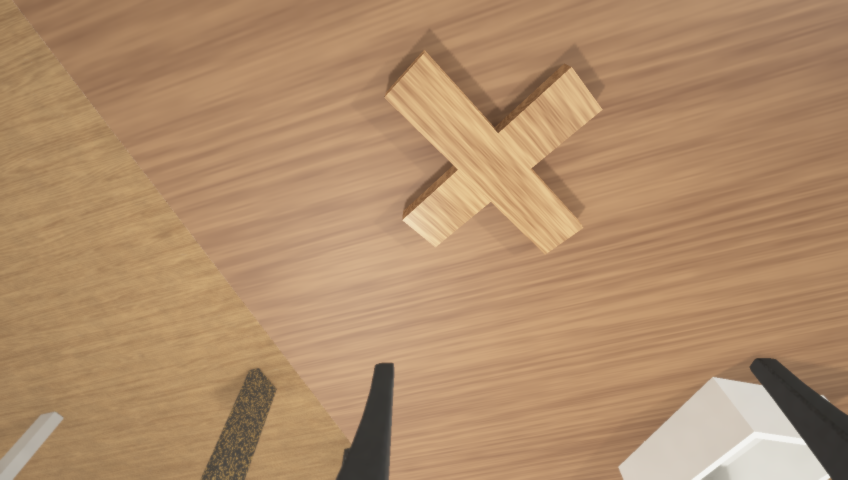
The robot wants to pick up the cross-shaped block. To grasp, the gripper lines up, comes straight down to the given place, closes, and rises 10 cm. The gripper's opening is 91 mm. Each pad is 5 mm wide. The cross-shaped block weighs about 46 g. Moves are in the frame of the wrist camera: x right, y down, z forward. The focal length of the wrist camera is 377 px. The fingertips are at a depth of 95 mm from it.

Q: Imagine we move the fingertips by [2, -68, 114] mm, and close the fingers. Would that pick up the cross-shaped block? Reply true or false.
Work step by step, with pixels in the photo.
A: Open fingertips: [414, 174] and [577, 173]
Their height above the table: 18 mm
Way in: clear.
Between the pads: nothing. They close 7 mm short of it.
Answer: false
